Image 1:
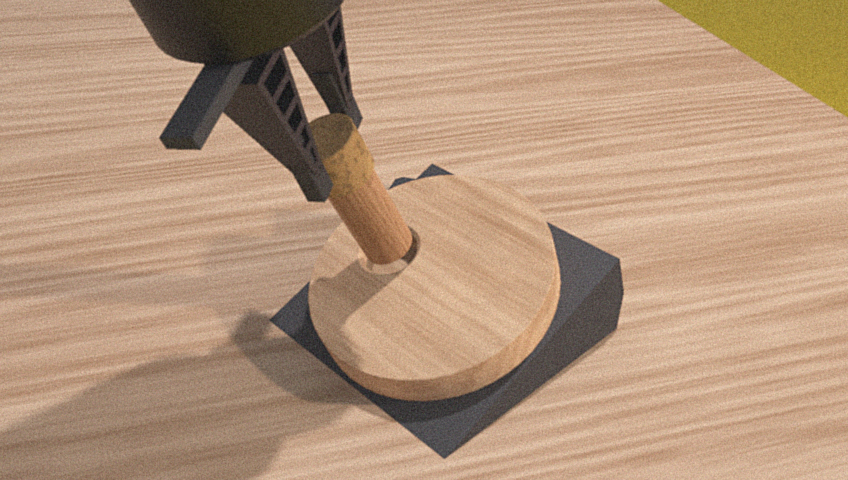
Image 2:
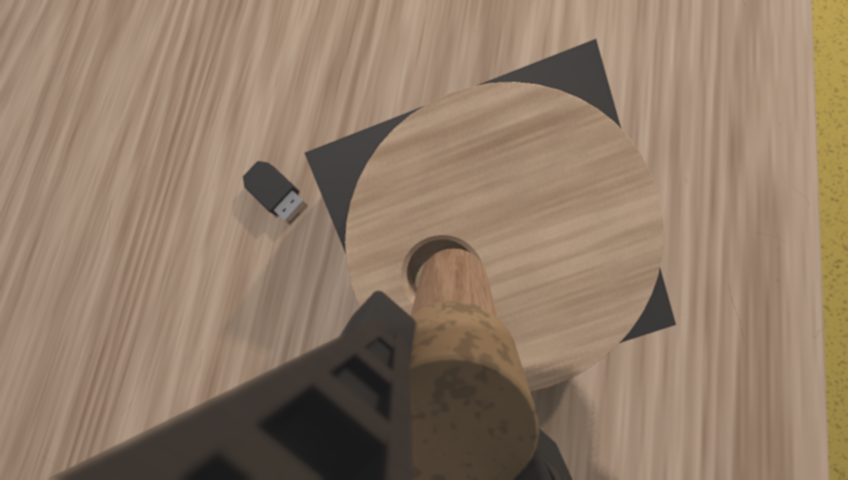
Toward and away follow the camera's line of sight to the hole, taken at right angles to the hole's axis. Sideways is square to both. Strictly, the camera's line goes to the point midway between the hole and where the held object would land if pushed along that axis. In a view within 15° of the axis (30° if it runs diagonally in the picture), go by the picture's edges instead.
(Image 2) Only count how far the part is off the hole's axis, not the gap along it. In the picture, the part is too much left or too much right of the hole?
Too much right

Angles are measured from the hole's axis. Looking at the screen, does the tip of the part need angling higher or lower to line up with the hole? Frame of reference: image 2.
Lower

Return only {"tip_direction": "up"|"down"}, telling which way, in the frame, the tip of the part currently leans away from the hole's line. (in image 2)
{"tip_direction": "up"}

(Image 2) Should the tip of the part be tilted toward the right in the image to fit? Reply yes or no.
no
